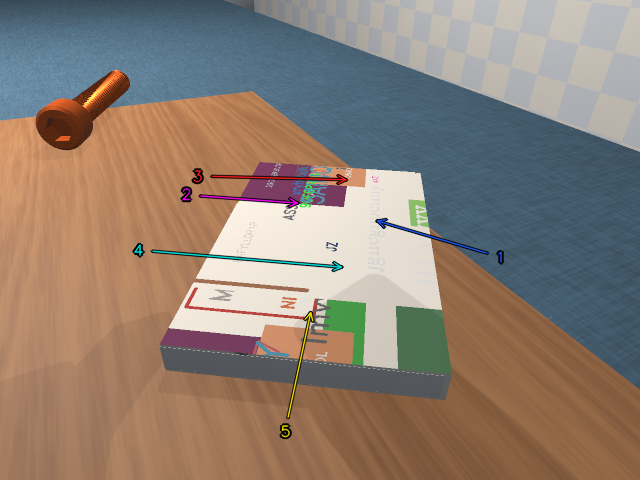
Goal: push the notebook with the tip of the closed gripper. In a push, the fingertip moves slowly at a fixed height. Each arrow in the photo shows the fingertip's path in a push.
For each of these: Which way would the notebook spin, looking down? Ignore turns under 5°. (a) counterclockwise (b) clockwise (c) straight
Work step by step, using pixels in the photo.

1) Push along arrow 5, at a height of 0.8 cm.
Center of mass: (325, 246)
Path: (288, 417) to (310, 312)
The line of the push goes through the center of mass.
That leaves almost no lever to turn it.
Answer: c
